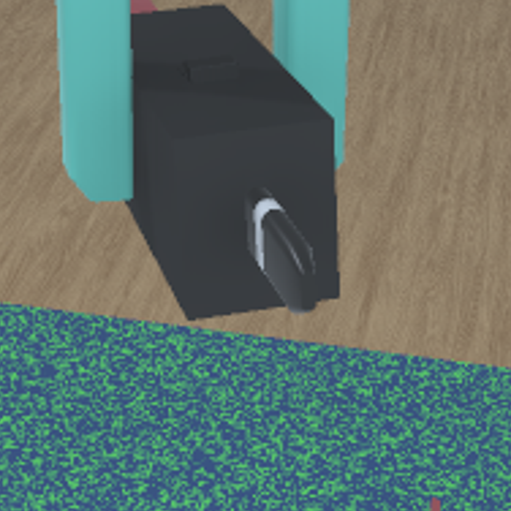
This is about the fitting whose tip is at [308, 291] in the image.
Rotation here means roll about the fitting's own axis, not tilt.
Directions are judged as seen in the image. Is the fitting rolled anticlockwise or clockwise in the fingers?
Anticlockwise
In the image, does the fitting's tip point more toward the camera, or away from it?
Toward
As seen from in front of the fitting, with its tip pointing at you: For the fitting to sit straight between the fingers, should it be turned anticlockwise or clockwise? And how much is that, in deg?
Clockwise, 4°
